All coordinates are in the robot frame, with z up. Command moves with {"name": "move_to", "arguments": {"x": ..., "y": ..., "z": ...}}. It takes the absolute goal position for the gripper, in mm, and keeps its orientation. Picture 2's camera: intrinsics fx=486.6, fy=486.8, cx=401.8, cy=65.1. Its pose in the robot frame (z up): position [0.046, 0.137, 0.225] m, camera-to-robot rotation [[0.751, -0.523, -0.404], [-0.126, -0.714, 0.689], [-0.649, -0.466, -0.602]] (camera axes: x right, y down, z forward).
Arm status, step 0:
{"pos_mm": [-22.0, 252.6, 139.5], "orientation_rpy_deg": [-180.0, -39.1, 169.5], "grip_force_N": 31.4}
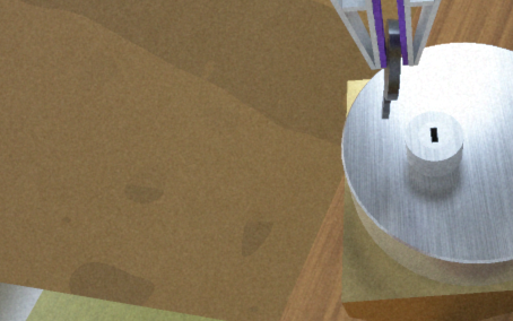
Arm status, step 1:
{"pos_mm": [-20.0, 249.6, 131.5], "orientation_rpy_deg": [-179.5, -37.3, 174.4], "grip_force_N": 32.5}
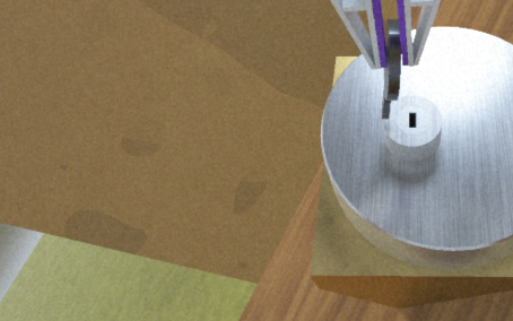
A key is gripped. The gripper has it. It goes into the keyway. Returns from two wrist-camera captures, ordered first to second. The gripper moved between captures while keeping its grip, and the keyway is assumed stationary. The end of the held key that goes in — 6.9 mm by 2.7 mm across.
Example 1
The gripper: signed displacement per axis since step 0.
[2.0, -3.0, -8.0]
